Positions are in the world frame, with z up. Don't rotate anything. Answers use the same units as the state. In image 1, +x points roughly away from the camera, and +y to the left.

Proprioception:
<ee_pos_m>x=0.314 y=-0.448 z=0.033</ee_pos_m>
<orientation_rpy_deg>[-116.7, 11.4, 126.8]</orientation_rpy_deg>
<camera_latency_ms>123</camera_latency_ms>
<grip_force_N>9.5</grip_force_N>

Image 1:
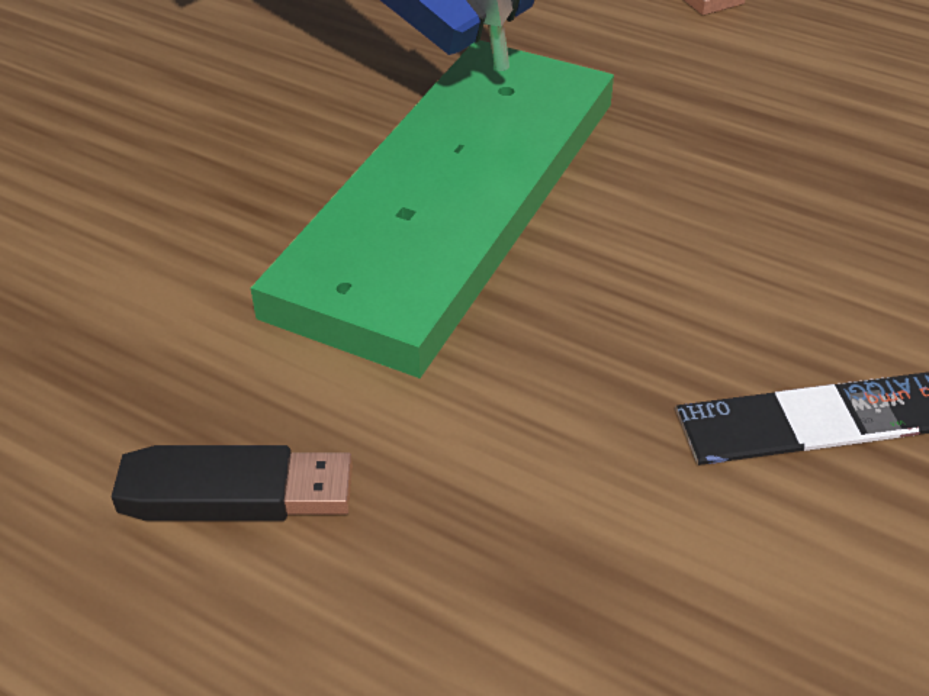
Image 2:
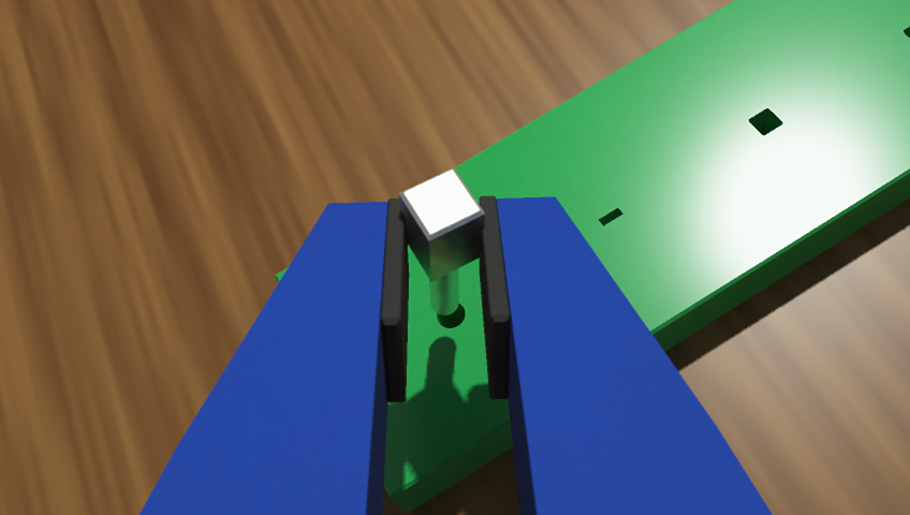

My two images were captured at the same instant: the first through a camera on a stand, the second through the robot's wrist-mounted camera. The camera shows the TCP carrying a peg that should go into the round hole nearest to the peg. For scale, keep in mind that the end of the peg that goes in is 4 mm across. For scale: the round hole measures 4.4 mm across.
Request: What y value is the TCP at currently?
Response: -0.448 m

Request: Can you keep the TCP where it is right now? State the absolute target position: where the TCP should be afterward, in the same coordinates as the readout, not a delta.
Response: x=0.314 y=-0.448 z=0.033

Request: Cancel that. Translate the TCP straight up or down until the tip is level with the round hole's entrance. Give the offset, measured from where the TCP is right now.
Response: x=0.000 y=0.000 z=-0.007

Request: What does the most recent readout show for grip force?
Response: 9.5 N
